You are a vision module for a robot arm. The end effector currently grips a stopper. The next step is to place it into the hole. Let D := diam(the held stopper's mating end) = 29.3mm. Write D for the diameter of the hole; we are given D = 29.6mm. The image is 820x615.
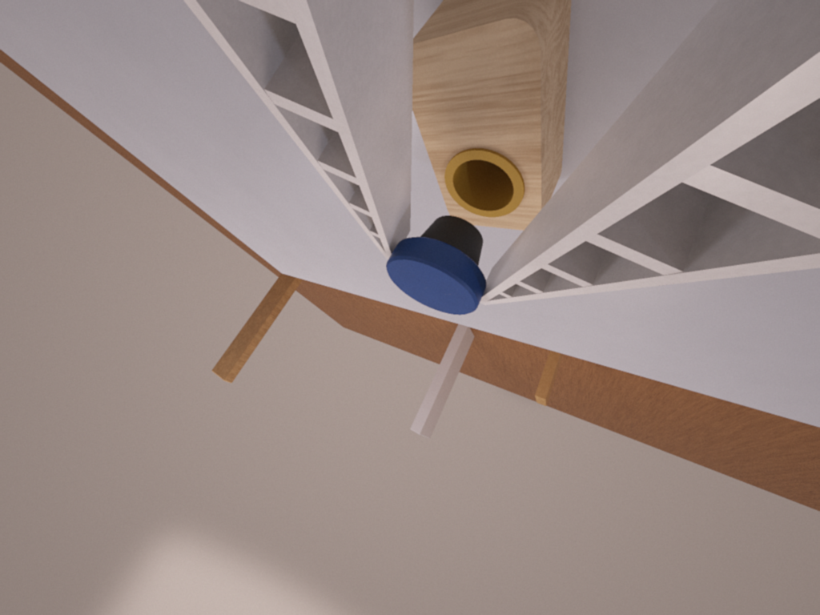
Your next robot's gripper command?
It's lined up and straight, so push it straight in.
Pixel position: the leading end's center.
(457, 235)
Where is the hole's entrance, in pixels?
(482, 187)
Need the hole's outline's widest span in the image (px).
63
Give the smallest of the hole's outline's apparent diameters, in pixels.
48
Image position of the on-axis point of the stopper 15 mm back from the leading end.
(443, 262)
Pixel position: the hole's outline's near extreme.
(494, 163)
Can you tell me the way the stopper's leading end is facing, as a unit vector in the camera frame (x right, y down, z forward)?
[0.44, -0.84, 0.31]
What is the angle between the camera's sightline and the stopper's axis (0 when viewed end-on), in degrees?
56
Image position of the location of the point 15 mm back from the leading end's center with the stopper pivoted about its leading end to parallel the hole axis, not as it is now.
(443, 262)
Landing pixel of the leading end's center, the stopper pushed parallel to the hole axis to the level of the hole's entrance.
(482, 187)
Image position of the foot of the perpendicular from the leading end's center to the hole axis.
(457, 235)
